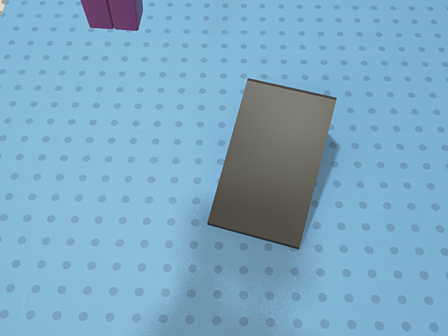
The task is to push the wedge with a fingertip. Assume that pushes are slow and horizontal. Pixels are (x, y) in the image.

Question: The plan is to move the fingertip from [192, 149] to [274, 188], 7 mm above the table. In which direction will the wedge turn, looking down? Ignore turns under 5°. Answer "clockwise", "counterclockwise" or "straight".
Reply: counterclockwise
